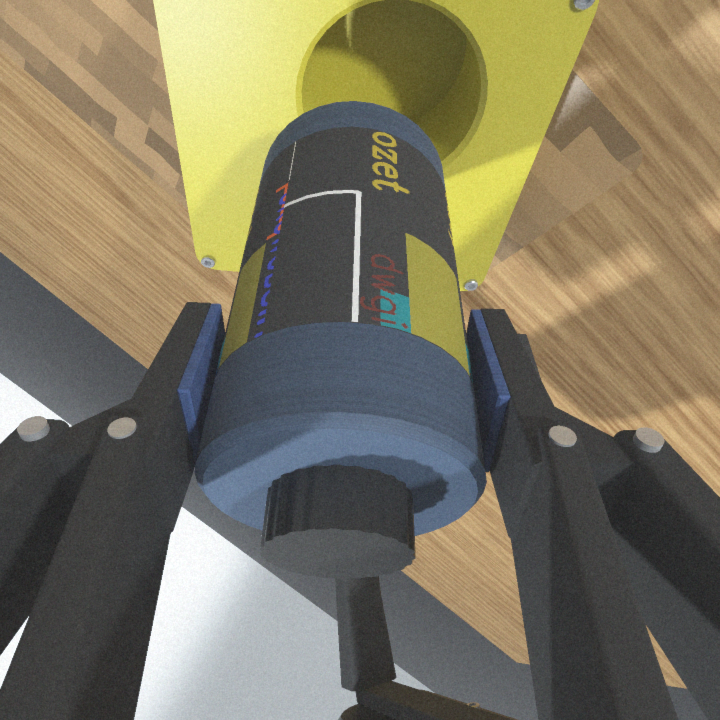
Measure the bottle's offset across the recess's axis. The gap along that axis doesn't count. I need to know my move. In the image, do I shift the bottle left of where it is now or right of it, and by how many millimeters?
Right of it, 13 mm

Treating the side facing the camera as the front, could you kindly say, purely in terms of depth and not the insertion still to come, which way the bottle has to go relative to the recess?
Toward the front
